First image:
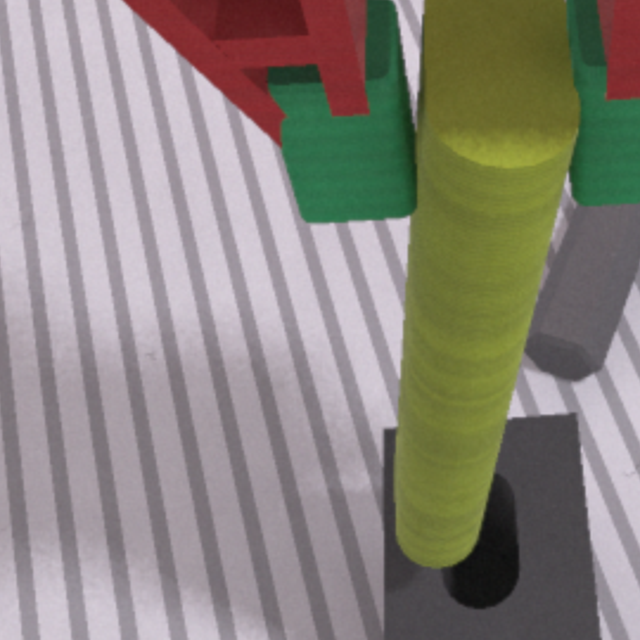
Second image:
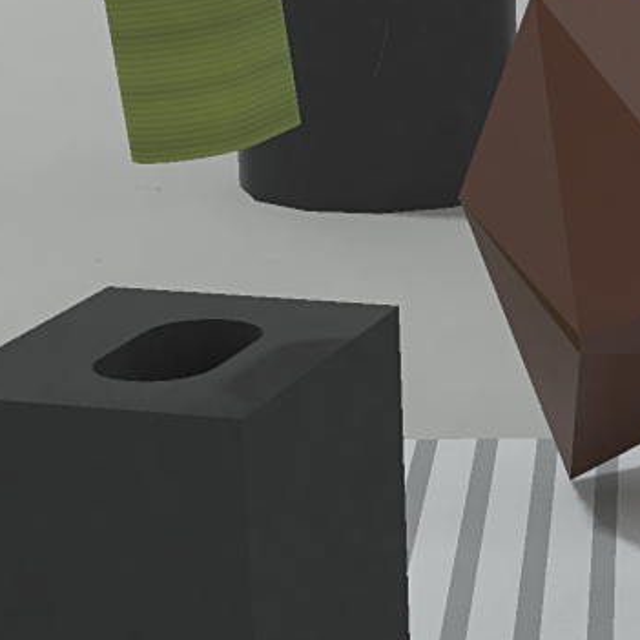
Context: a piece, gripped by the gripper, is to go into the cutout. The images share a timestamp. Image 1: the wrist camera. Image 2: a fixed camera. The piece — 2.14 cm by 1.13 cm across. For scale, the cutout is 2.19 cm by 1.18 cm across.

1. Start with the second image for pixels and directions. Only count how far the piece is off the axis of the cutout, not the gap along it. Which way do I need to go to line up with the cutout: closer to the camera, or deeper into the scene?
Deeper into the scene.
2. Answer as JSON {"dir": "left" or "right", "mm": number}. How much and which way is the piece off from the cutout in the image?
{"dir": "right", "mm": 4.5}
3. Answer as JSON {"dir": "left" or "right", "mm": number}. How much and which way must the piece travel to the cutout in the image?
{"dir": "left", "mm": 4.5}
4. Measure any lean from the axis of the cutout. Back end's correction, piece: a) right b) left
a
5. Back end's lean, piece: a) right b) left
b
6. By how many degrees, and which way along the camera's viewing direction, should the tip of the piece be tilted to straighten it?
4° away from the camera
